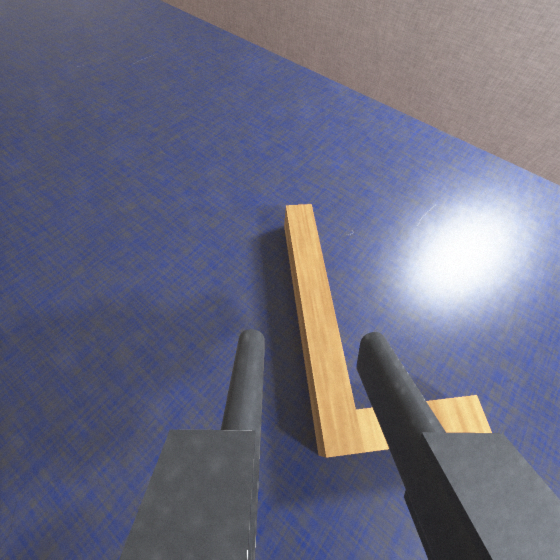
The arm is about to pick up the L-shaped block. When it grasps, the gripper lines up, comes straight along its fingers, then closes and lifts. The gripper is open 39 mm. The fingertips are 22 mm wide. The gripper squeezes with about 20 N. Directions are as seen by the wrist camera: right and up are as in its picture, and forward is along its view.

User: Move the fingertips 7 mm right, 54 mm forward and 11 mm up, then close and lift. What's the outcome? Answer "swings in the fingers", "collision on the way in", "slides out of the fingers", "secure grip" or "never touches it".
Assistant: secure grip
